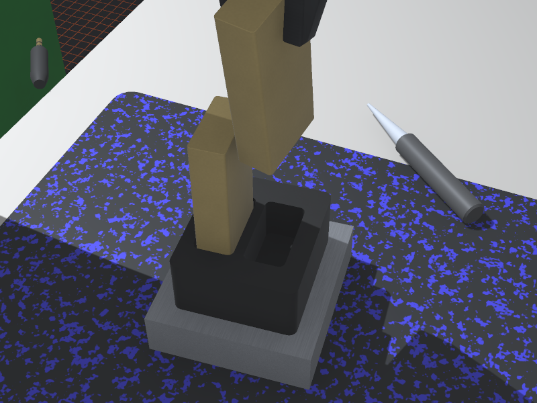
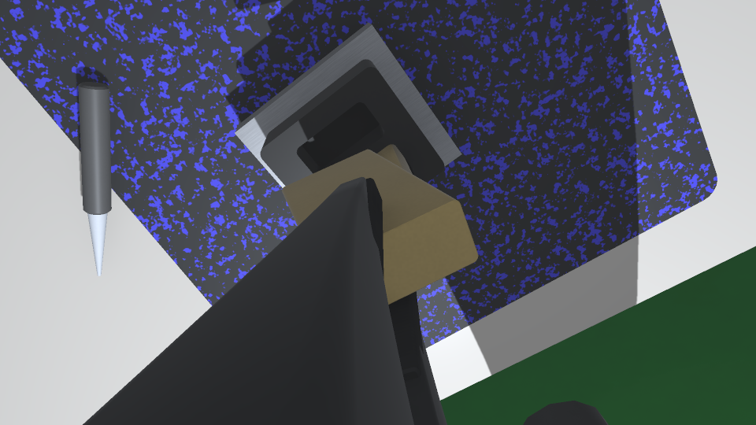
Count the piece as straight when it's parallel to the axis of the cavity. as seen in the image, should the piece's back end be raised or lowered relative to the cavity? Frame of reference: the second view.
it should be lowered.

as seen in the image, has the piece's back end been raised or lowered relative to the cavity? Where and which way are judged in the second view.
it's been raised.

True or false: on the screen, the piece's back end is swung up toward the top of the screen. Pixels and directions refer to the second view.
True

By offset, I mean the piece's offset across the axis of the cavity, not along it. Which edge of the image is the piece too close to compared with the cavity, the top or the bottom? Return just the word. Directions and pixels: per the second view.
bottom

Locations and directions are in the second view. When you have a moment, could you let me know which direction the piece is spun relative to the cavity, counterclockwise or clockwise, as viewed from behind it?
Clockwise

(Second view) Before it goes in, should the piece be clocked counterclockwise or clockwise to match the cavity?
counterclockwise

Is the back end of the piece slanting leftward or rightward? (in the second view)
It slants rightward.

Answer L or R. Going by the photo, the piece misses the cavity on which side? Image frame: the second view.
L
